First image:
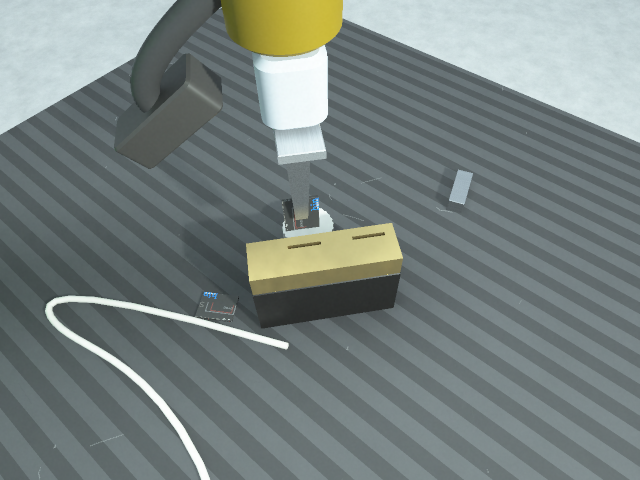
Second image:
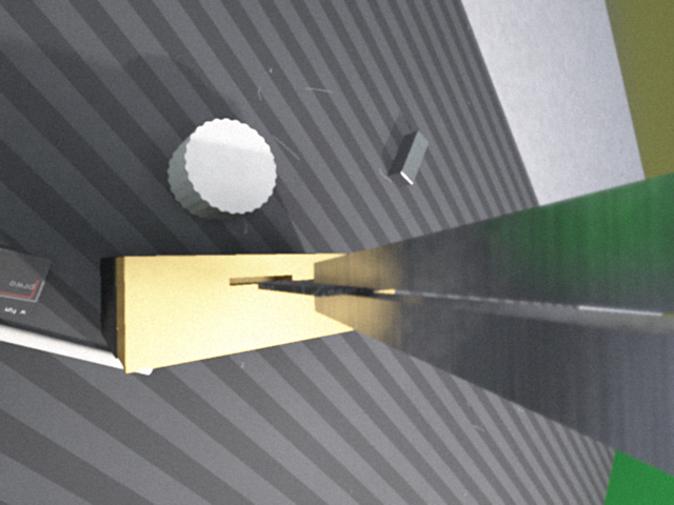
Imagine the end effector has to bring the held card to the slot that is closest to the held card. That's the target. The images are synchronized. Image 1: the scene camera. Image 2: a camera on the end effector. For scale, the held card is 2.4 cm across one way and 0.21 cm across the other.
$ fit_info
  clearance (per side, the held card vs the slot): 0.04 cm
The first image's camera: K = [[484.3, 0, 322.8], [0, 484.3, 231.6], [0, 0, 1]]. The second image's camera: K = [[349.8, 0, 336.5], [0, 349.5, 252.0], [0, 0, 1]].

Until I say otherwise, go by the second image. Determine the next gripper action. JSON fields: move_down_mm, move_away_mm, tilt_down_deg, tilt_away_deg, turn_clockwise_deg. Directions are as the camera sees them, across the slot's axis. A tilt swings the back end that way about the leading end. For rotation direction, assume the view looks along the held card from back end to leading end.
{"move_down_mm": -0.3, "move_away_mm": 0.2, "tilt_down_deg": 0, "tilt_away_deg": 0, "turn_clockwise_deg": 0}
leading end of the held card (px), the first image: x=302, y=228
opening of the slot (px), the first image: x=304, y=245
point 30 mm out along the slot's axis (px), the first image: x=302, y=220
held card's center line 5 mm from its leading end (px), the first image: x=302, y=223
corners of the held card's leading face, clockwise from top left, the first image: x=285, y=229, x=319, y=224, x=319, y=226, x=285, y=231
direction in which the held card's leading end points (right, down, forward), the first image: [0.02, 0.60, 0.80]
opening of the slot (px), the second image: x=262, y=280
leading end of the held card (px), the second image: x=293, y=283
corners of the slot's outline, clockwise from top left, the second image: x=228, y=277, x=292, y=274, x=292, y=282, x=229, y=286
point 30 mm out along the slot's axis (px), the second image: x=309, y=283
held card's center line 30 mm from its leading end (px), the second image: x=357, y=288
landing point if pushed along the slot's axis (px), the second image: x=262, y=280
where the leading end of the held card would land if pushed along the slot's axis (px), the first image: x=304, y=245

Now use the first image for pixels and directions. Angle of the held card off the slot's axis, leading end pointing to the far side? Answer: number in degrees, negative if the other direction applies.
0
